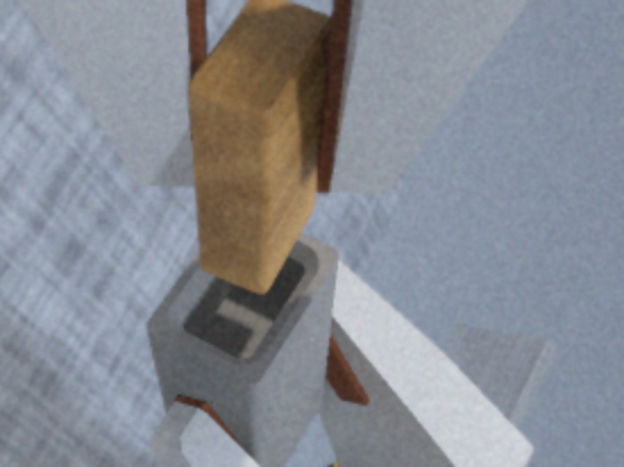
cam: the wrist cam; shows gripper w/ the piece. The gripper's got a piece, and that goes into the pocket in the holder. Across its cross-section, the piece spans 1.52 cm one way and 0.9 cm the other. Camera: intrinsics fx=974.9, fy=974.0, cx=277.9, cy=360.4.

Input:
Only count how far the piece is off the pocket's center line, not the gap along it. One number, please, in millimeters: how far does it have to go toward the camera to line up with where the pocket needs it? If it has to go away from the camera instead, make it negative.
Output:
+2.9 mm
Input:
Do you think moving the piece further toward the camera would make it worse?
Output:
No
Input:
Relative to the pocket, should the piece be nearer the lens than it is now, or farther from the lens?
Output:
Nearer
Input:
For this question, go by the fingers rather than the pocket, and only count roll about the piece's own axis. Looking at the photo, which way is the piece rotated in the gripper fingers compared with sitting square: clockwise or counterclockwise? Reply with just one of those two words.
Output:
clockwise
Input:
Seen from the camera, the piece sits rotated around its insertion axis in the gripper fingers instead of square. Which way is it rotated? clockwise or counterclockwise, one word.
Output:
clockwise
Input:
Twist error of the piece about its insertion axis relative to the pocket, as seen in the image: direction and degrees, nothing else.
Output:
counterclockwise 4.4°
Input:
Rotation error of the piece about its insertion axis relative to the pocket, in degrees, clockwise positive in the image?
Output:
-4.4
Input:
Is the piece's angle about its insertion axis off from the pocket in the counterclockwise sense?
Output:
Yes.
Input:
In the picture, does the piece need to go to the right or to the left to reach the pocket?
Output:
It needs to go to the left.
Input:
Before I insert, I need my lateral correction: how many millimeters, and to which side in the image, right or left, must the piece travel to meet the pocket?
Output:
1.9 mm, left
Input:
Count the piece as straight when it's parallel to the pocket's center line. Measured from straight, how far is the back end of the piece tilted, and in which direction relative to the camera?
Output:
1.9°, away from the camera
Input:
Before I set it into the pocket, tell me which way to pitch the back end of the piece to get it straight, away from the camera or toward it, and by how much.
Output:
Toward the camera by 1.9°
